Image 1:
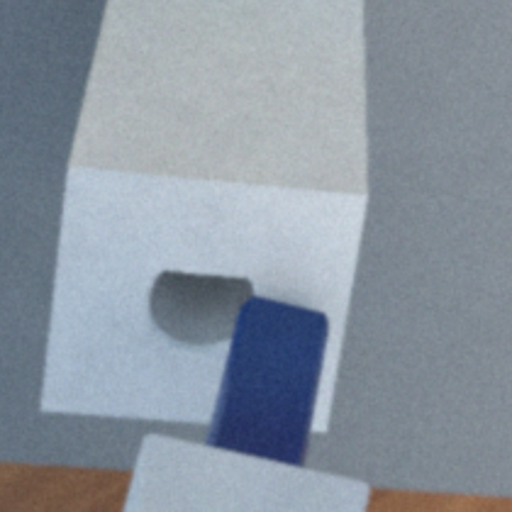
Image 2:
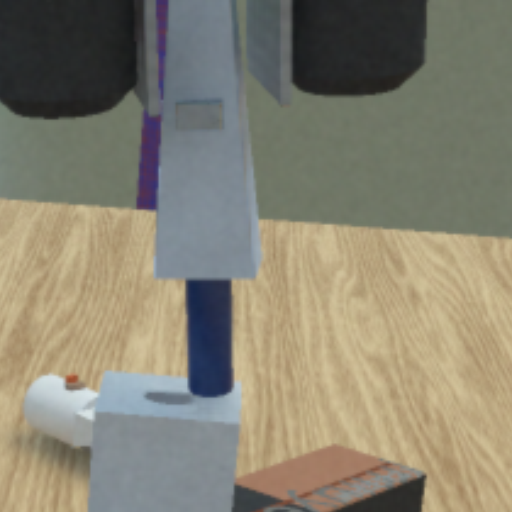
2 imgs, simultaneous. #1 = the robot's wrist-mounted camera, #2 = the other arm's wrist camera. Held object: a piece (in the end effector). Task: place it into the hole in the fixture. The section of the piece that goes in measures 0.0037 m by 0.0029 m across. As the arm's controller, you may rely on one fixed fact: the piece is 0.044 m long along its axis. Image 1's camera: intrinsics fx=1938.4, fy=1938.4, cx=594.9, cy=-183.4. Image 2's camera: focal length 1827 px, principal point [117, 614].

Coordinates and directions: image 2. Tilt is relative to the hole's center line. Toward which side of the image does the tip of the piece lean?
Right

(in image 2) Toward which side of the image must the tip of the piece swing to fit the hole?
Left

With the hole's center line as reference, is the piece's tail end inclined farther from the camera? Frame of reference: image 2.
no

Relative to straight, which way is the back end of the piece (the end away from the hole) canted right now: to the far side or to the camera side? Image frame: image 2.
Camera side

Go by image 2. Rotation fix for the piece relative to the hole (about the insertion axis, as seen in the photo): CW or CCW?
CCW

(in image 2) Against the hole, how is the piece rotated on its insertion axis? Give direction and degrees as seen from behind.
Clockwise 6°

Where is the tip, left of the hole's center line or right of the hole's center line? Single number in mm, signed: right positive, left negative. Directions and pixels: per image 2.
3
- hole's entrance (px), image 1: [202, 304]
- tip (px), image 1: [283, 322]
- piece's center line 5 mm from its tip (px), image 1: [264, 412]
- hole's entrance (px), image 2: [170, 396]
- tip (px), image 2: [210, 389]
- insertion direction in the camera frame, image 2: [-0.07, 0.91, 0.40]
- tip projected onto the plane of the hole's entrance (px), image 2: [210, 399]
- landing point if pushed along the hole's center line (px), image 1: [284, 310]

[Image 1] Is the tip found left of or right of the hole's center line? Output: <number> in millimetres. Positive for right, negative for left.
3

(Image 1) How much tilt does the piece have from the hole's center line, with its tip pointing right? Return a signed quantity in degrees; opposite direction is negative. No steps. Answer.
6
